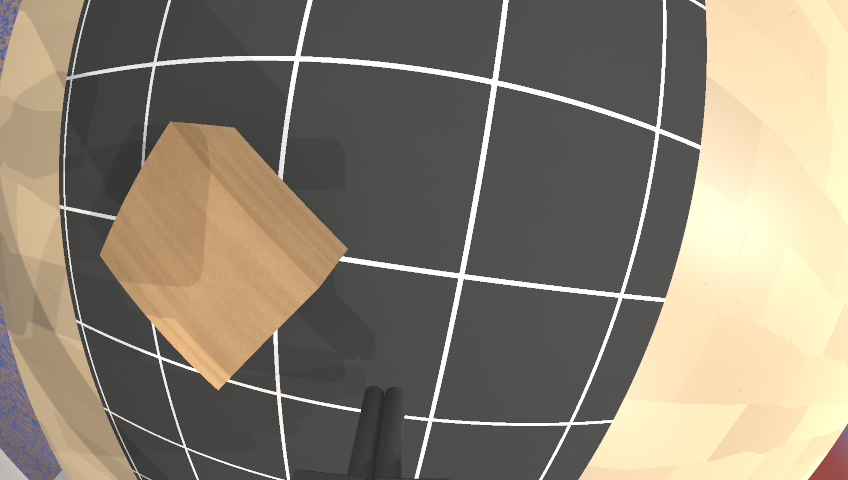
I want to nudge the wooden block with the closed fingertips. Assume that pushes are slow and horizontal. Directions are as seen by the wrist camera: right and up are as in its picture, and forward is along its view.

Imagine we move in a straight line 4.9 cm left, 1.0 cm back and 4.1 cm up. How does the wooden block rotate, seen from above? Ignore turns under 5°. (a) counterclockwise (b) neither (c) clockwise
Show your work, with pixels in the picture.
The push goes from (385, 399) to (217, 269).
In the picture, it goes mostly left.
The center of mass is at (217, 252).
The push's line passes below the center of mass.
Pushing left, below the center of mass, turns it clockwise.
Answer: c
